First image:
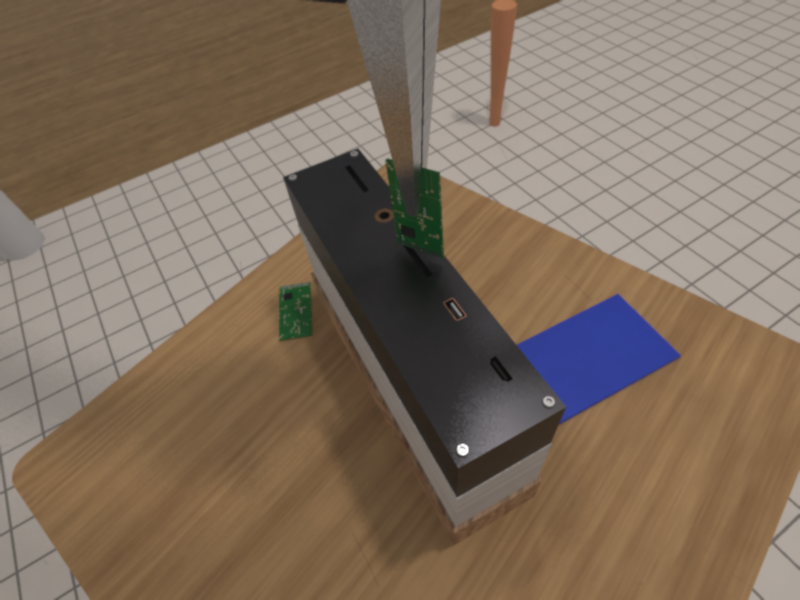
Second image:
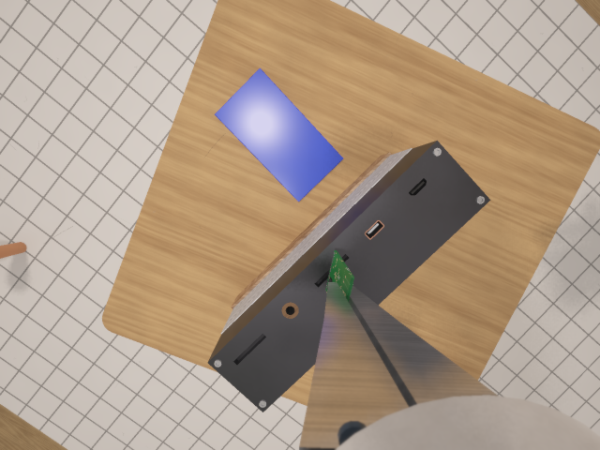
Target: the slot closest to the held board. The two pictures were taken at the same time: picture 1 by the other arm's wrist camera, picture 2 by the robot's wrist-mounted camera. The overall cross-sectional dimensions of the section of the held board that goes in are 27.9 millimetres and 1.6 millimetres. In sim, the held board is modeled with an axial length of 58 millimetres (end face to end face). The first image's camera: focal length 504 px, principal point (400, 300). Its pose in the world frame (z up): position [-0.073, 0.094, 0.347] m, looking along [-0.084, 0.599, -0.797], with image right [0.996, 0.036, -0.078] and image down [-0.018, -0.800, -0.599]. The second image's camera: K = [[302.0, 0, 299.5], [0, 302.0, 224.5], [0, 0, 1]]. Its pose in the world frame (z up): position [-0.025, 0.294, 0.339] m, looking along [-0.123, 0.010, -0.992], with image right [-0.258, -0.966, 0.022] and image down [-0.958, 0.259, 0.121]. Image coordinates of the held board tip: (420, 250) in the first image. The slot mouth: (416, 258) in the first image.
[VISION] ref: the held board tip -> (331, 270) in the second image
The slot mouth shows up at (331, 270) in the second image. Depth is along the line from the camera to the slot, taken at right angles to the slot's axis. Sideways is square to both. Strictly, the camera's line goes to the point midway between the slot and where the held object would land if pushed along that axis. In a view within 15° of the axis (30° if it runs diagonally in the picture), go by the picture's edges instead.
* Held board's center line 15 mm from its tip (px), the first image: (418, 231)
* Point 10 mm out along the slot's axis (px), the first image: (415, 246)
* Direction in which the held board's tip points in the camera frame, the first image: [0.10, 0.60, 0.80]
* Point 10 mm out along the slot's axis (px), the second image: (333, 274)
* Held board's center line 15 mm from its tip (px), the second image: (334, 276)
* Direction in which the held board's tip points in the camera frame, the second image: [-0.03, -0.14, 0.99]
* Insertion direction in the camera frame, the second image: [-0.02, -0.12, 0.99]
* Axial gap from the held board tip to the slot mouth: 6 mm
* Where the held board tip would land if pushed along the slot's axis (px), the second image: (329, 267)
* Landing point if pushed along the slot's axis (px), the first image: (421, 257)

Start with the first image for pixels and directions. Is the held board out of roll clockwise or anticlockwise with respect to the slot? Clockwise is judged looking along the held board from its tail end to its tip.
Anticlockwise

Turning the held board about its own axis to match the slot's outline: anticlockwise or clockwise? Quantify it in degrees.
34° clockwise

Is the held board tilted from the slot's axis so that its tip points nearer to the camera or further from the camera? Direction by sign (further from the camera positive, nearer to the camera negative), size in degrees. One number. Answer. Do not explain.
0

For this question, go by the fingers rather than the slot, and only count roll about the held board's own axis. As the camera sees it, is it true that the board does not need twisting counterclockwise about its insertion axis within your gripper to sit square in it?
No

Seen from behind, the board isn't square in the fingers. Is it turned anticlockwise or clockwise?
clockwise

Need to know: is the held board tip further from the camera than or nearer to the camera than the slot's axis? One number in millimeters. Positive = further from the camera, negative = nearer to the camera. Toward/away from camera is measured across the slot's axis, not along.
+1
